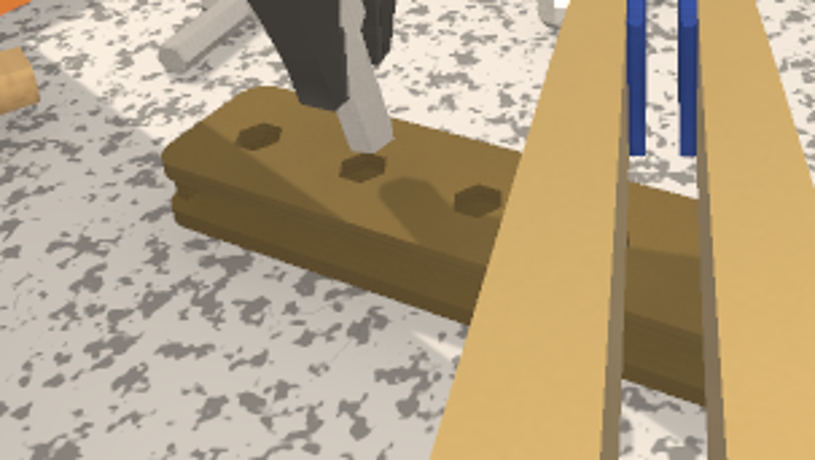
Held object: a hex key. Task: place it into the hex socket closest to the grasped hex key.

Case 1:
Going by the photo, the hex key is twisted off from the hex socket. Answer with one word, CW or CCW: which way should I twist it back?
CW
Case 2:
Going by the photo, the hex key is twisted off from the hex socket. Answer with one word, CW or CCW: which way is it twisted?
CCW
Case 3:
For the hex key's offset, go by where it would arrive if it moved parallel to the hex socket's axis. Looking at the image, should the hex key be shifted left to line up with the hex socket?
Yes
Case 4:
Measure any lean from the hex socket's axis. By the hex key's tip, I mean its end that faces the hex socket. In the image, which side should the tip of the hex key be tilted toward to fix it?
Left
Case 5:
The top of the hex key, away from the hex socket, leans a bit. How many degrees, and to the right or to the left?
9.4° to the left
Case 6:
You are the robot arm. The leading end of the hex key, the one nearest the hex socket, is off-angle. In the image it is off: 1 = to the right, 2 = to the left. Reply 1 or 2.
1
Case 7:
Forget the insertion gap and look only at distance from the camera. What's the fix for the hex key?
Move it away from the camera.
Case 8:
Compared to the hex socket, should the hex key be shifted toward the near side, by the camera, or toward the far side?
Toward the far side, 2.0 mm.
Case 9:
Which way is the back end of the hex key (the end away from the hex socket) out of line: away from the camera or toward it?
Toward it
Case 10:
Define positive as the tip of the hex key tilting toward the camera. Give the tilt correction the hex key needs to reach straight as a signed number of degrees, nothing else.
10.1
